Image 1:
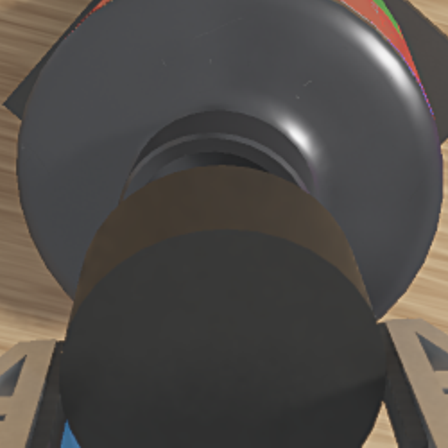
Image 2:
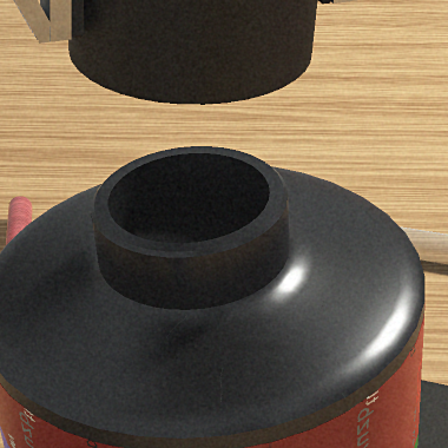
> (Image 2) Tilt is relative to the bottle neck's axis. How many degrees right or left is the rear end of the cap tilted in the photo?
7° right.

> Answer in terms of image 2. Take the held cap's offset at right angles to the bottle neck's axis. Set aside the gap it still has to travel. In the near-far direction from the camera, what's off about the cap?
It's too far from the camera.

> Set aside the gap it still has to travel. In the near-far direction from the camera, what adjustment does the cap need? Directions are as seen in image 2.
Move it nearer the camera.

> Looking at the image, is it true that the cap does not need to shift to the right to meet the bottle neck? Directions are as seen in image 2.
Yes

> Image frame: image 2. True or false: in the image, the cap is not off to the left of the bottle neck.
True

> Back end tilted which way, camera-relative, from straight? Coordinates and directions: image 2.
Away from the camera.

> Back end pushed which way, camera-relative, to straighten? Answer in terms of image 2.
Toward the camera.

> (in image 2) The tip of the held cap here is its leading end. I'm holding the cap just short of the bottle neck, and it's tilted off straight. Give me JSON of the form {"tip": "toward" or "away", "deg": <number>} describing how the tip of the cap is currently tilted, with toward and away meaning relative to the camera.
{"tip": "toward", "deg": 3}
